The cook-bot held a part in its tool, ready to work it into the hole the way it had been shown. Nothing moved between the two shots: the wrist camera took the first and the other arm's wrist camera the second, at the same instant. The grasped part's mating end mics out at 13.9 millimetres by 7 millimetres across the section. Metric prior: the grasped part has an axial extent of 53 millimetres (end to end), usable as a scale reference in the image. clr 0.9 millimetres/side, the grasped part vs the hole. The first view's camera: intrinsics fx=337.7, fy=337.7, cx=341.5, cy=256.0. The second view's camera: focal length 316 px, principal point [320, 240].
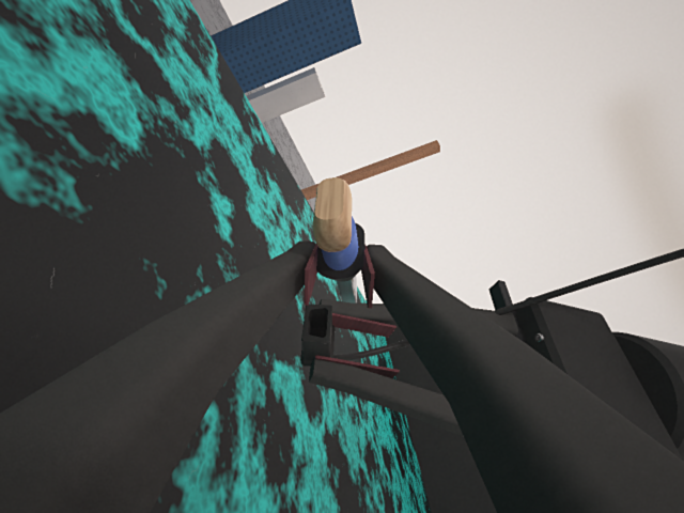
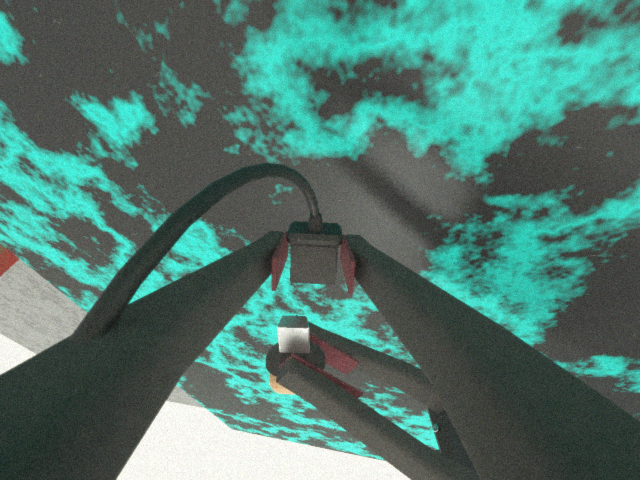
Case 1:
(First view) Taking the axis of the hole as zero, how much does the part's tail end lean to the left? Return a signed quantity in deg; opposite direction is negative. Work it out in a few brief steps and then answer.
Tip at [349, 290]
50 mm back along its center line: [331, 203]
If it were straight, that would be at [357, 201]
The difference has a component of 25.7 px to the left
At about 3.02 px/mm, that's 25.7 / 3.02 = 8.5 mm
Its tail end leans asin(8.5 / 50) = 10° that way, so its tip points to the right
Answer: 10
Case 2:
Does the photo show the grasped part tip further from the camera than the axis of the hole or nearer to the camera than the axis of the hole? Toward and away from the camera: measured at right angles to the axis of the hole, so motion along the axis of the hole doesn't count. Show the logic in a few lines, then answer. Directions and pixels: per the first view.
The first view: tip at [349, 290], hole at [317, 322]
The second view: tip at [293, 321], hole at [313, 276]
Let g be the gap along the axis, d the offset away from the first view's camera, and s the offset to the right in the first view
s ≈ 13.8 mm
In the first view it looks 12.9 mm out along the axis: 0.52 g + 0.85 d - 0.07 s = 12.9
In the second view it looks 19.9 mm out along the axis: 0.84 g - 0.02 d + 0.55 s = 19.9
Solving: g = 14.8 mm, d = 7.2 mm
Answer: further
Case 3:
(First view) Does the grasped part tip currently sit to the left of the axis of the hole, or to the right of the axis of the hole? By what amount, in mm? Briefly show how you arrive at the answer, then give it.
Tip at [349, 290], hole at [317, 322]
Gap along the axis ≈ 15.0 mm
Pushed straight in, it lands at [347, 309]
Its miss has a component of 29.6 px to the right
Scale that way ≈ 2.14 px/mm
Offset = 29.6 / 2.14 = 13.8 mm
Answer: right, 13.8 mm
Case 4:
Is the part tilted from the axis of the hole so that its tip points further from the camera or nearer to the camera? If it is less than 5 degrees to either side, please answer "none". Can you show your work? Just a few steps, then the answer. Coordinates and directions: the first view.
If it were straight, the part would be seen about 37° from end-on
It's seen about 36° from end-on
Its tail end leans 37 - 36 = 1° nearer to the camera, so its tip points further from the camera
Answer: none
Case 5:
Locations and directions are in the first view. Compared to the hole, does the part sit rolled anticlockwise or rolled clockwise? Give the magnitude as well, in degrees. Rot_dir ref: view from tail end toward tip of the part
0 degrees
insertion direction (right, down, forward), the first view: [-0.04, 0.67, 0.74]
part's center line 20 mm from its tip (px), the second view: [295, 349]
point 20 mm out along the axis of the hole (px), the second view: [311, 311]
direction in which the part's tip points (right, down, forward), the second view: [0.02, -0.81, -0.59]
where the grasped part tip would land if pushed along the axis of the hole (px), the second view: [293, 293]
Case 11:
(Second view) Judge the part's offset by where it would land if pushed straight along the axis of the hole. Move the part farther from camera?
Yes
